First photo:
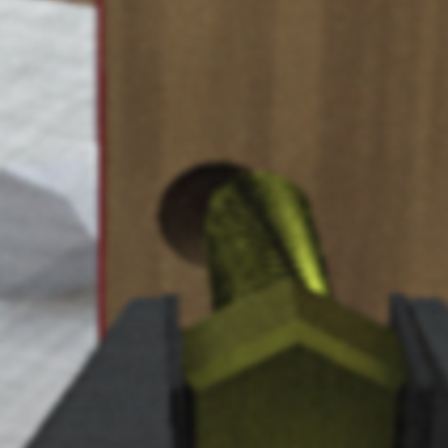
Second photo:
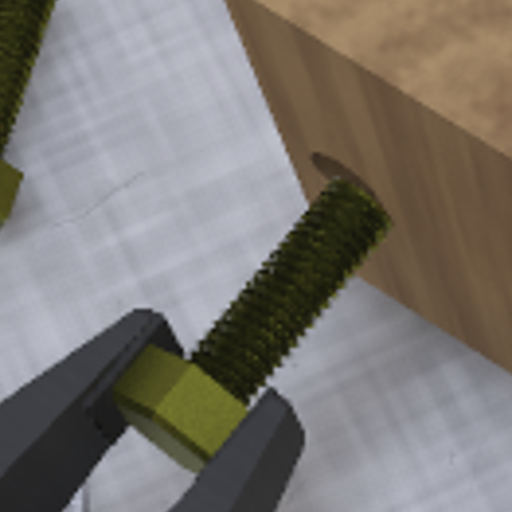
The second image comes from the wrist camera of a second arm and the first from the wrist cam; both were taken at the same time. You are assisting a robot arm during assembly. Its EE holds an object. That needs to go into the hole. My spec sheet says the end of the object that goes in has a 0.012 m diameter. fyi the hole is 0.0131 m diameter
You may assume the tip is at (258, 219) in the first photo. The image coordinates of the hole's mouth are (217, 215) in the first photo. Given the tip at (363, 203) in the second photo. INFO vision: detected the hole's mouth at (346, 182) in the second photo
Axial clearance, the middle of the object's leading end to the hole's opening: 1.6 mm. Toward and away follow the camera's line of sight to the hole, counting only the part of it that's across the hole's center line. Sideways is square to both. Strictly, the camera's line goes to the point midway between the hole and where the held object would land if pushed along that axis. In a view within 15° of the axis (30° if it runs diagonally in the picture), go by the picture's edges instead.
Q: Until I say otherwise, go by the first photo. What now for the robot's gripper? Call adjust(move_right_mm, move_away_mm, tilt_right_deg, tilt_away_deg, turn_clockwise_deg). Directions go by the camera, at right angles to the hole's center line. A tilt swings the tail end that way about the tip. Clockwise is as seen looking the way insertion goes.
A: adjust(-4.3, -0.4, 0, 1, 0)
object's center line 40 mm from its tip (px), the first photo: (287, 401)
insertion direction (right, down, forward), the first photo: [-0.01, -0.40, 0.92]
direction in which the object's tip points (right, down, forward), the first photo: [0.00, -0.38, 0.93]
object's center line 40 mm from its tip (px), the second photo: (195, 408)
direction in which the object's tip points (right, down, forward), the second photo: [0.56, -0.78, 0.28]
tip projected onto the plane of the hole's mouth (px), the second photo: (369, 195)
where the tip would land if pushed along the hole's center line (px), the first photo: (257, 213)
